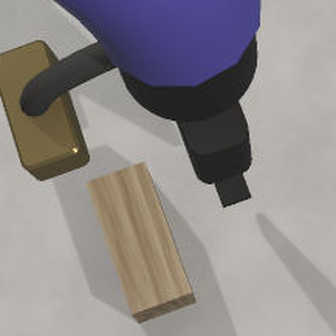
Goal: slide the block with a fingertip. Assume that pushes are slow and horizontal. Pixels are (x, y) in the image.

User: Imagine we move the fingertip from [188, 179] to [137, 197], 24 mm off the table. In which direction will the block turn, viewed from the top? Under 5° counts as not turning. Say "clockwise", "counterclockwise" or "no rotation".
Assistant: counterclockwise
